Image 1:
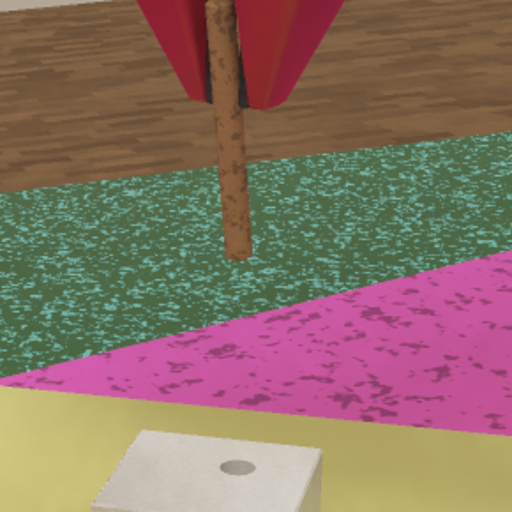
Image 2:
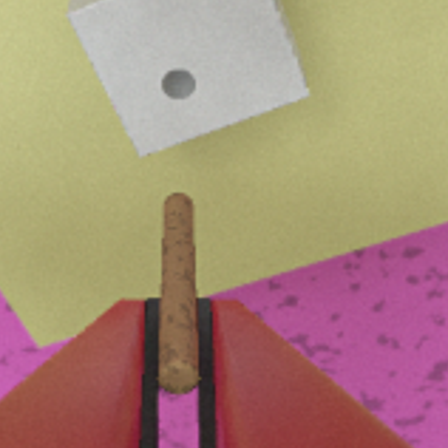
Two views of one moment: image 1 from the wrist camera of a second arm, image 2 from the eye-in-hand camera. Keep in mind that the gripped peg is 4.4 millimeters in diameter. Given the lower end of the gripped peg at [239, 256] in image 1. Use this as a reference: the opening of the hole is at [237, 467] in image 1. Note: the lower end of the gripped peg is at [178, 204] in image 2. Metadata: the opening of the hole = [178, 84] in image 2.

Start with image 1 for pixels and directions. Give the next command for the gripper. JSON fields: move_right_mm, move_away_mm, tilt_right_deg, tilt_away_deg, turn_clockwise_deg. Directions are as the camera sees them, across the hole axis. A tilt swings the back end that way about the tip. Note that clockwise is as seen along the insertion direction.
{"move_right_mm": 0.5, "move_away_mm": 0.7, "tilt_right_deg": 5, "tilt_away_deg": 7, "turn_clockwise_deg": 0}
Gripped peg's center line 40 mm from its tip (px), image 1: [221, 17]
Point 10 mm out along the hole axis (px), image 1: [238, 415]
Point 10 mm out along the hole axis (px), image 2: [178, 112]
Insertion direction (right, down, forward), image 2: [0.05, -0.62, 0.78]
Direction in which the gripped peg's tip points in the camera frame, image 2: [0.05, -0.49, 0.87]
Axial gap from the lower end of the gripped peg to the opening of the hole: 38.9 mm
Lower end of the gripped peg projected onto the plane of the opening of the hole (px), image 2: [178, 80]
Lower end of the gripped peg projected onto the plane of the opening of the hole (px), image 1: [234, 469]
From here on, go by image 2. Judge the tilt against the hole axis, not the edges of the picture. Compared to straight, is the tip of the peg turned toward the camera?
No
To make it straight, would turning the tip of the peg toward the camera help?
Yes
